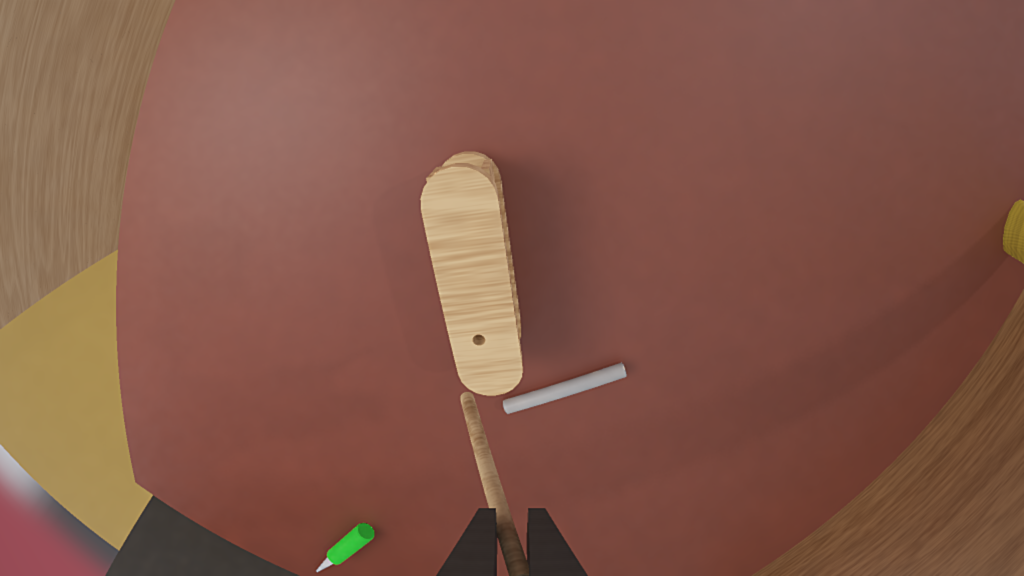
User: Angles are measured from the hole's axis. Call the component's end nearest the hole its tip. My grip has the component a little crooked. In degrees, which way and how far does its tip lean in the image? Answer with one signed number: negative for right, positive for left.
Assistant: 12.5°
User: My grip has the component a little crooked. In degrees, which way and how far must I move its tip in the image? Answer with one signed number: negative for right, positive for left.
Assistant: -12.5°
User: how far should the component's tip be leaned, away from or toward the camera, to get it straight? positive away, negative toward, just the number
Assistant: -9.0°
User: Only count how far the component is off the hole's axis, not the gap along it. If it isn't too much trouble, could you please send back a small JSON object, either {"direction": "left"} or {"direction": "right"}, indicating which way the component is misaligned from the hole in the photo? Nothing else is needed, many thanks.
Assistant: {"direction": "left"}
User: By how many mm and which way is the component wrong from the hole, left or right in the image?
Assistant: 1.6 mm left
